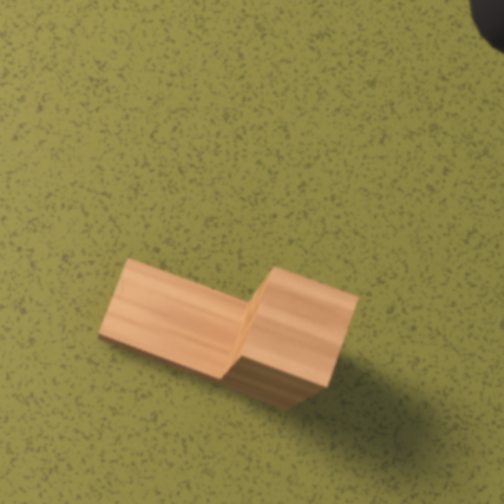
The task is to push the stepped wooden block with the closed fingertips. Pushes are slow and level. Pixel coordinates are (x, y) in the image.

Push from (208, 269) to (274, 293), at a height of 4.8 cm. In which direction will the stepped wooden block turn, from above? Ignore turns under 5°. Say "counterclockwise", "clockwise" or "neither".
clockwise
